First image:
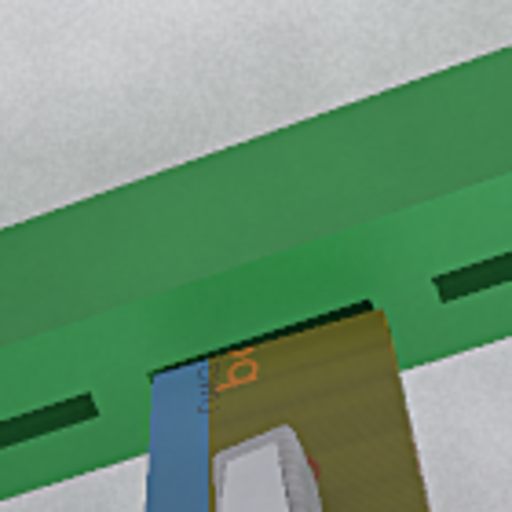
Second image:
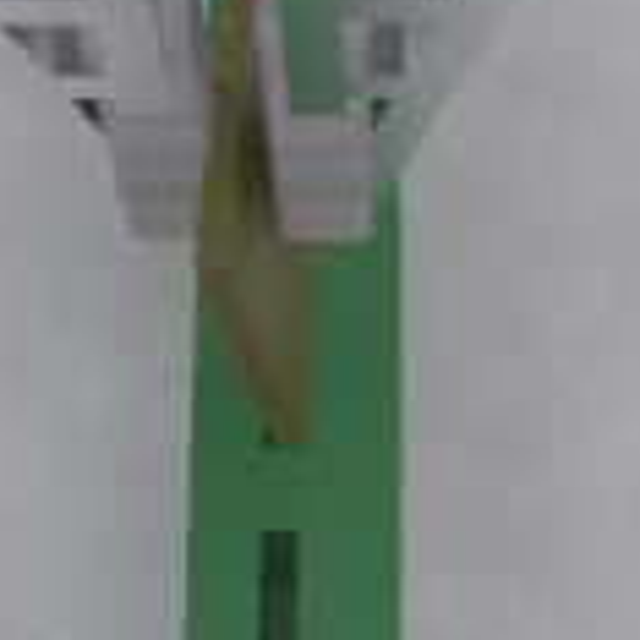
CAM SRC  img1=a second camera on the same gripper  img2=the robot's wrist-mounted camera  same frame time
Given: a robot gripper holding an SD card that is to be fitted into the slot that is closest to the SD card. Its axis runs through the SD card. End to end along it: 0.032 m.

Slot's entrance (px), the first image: (261, 348)
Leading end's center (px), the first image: (270, 350)
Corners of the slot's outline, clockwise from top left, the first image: (146, 372), (369, 298), (380, 323), (157, 397)
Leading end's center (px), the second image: (302, 298)
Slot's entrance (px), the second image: (284, 295)
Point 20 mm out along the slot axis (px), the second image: (274, 165)
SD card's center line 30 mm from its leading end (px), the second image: (233, 105)
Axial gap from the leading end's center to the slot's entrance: 0.003 m
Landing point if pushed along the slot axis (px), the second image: (303, 315)
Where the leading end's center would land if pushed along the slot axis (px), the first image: (270, 330)
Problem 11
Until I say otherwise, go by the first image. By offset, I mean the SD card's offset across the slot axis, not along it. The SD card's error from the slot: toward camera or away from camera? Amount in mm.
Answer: Toward camera, 2 mm.
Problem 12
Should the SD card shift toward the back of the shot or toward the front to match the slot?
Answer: Toward the back
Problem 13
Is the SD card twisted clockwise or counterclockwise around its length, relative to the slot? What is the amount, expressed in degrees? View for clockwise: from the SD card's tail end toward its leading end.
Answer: Clockwise, 4°
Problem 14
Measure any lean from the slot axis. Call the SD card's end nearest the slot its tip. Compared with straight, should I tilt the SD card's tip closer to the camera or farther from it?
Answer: Farther from the camera.
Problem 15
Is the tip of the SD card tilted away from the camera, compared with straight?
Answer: No
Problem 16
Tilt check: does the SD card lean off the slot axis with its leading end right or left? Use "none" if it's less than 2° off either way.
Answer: Left
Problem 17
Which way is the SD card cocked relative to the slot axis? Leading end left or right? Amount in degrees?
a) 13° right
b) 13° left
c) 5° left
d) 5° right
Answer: c
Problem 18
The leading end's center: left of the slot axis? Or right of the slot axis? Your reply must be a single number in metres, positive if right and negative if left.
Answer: 0.001
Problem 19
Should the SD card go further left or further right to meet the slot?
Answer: left
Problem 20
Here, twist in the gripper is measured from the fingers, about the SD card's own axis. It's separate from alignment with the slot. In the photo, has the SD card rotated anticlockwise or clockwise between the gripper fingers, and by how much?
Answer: It has rotated 4° clockwise between the fingers.
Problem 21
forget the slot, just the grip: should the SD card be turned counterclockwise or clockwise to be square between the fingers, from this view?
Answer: counterclockwise
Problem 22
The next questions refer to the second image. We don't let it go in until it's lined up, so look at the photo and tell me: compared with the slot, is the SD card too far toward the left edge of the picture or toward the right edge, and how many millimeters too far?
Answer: Toward the right edge, 1 mm
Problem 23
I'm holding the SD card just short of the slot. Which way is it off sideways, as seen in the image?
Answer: Right.
